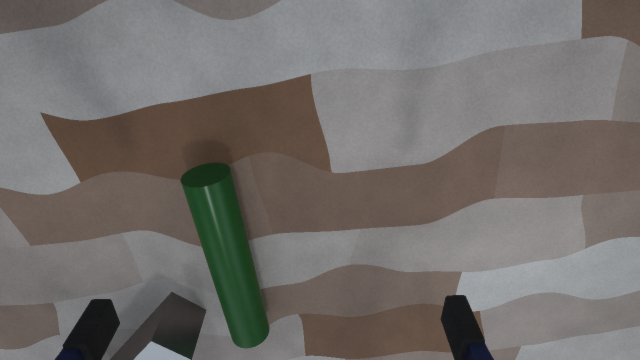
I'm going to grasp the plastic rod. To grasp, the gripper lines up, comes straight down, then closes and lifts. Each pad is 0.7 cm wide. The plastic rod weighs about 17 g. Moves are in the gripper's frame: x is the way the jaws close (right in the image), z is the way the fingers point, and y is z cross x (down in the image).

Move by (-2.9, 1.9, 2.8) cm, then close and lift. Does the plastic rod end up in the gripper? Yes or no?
No

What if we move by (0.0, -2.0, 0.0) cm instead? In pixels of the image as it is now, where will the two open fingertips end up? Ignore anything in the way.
(94, 253) and (454, 249)

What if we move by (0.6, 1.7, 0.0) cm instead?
(152, 350) and (454, 346)

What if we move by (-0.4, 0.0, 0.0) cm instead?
(102, 311) and (428, 307)

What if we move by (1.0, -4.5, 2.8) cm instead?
(155, 117) and (474, 115)

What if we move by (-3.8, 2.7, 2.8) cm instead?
(65, 301) and (308, 299)

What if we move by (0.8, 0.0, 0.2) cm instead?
(147, 304) and (467, 300)

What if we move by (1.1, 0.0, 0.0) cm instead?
(159, 310) and (483, 306)
